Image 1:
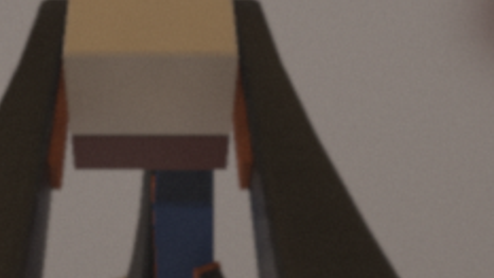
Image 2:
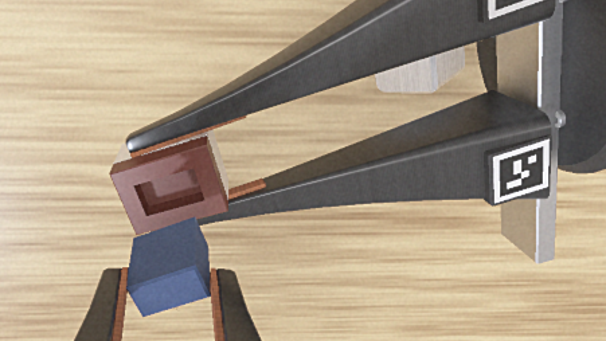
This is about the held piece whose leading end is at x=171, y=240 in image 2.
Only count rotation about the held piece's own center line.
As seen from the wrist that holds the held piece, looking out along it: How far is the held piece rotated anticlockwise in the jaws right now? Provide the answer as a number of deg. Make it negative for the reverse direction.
24
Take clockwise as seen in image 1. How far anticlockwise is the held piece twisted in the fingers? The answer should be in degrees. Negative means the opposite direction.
-24
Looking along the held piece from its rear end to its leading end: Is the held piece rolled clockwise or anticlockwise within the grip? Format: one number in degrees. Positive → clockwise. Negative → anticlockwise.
-24
